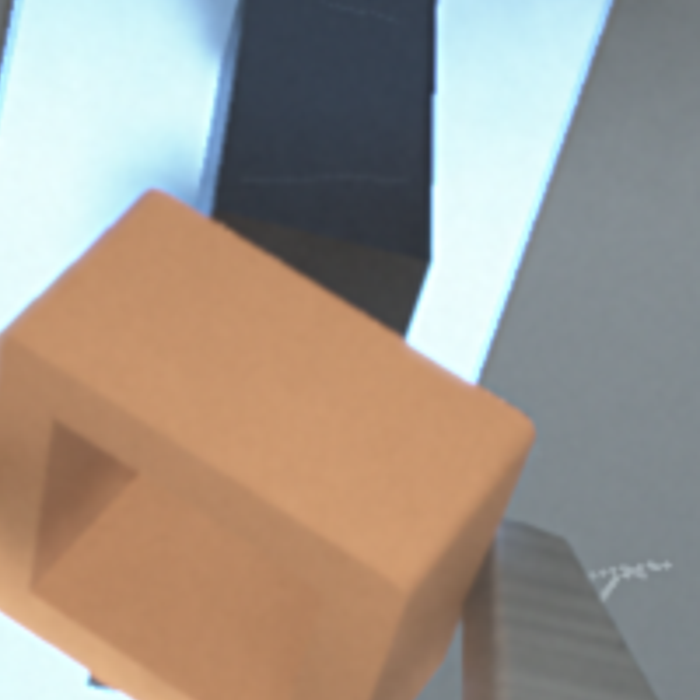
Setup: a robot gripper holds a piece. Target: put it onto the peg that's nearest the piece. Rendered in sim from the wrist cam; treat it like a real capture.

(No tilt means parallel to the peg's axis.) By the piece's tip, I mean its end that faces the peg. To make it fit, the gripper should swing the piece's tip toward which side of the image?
Left
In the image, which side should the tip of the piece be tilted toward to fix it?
Left
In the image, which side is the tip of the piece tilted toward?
Right
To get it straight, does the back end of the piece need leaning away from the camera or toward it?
Toward the camera
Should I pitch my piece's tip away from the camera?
Yes.
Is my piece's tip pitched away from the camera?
No.
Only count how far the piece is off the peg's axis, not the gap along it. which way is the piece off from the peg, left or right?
right
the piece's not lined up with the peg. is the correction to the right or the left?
to the left
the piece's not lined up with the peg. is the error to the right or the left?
to the right
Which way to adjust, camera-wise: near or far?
Far.
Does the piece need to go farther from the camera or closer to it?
Farther from the camera, by 5.2 mm.
